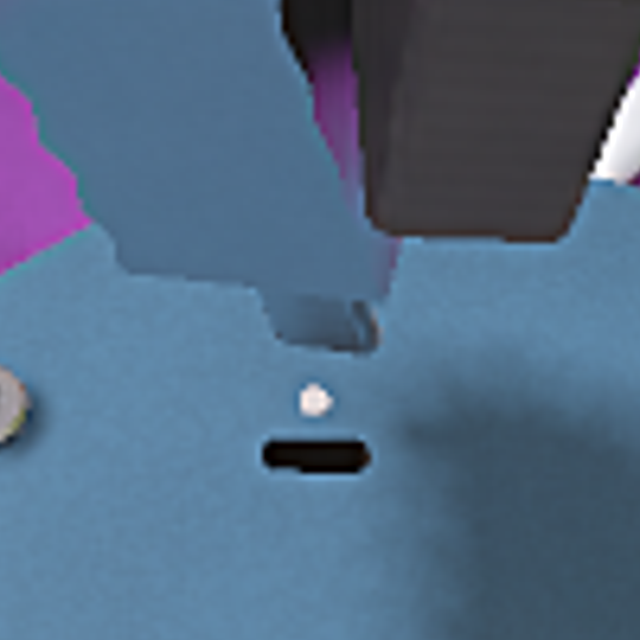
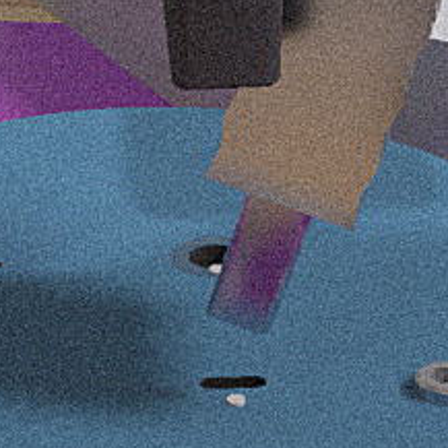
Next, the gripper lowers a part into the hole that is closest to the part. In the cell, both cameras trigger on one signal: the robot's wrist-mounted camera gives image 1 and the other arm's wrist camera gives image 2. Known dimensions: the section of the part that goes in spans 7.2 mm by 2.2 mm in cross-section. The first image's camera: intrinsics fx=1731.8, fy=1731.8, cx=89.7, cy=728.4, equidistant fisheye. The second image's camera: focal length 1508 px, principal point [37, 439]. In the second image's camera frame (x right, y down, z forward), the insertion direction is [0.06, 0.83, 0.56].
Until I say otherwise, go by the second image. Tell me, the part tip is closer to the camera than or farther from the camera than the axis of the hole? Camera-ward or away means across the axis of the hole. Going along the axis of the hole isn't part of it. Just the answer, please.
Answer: closer
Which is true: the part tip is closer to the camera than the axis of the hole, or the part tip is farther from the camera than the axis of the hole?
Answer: closer
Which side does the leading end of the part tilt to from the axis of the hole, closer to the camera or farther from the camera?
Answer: closer
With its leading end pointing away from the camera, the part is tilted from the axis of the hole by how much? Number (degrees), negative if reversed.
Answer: -2.3
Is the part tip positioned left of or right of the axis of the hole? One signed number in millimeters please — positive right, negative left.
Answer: 0.4
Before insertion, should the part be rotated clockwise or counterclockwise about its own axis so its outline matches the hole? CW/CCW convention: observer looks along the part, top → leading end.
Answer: counterclockwise
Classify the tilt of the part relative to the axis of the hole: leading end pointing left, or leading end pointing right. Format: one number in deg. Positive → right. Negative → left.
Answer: -17.0
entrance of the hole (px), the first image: [316, 455]
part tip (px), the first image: [328, 335]
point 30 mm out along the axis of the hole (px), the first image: [372, 212]
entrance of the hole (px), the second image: [233, 382]
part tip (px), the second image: [237, 322]
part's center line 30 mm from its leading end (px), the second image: [333, 58]
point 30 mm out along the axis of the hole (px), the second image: [237, 133]
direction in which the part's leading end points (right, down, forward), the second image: [-0.24, 0.81, 0.54]
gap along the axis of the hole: 10.0 mm
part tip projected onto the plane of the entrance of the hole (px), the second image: [236, 400]
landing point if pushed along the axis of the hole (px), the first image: [313, 406]
